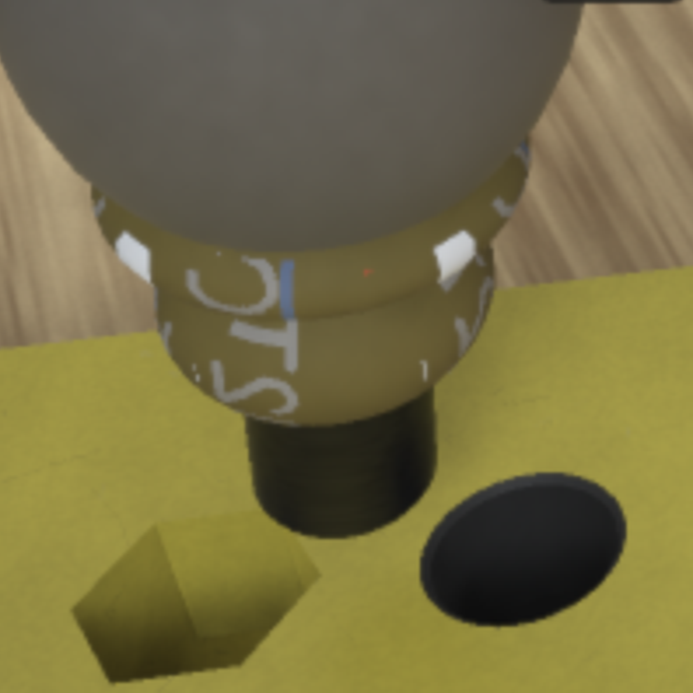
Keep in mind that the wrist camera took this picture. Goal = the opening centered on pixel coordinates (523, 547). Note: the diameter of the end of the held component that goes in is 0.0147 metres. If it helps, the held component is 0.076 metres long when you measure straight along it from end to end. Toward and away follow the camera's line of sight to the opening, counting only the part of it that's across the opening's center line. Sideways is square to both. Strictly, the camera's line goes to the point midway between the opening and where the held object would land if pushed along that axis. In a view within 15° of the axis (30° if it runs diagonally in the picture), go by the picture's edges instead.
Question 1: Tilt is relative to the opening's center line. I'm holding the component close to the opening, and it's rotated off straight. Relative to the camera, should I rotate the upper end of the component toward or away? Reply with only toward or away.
away
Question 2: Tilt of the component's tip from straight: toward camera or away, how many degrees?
Away, 7°
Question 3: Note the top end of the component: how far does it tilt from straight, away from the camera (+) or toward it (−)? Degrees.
-7°
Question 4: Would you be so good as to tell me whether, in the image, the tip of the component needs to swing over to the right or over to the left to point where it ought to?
It needs to swing 7° over to the right.
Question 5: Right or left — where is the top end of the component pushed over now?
It is pushed over to the right.
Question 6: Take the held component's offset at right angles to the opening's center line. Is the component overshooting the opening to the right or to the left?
left
